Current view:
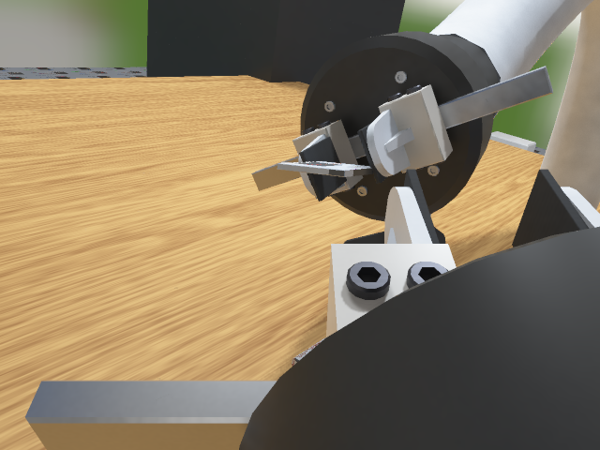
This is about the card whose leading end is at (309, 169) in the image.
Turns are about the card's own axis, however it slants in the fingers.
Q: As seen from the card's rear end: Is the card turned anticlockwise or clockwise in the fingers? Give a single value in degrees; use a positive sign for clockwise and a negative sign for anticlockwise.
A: -22

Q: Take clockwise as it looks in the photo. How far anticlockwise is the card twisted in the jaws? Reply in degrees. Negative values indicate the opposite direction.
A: -22
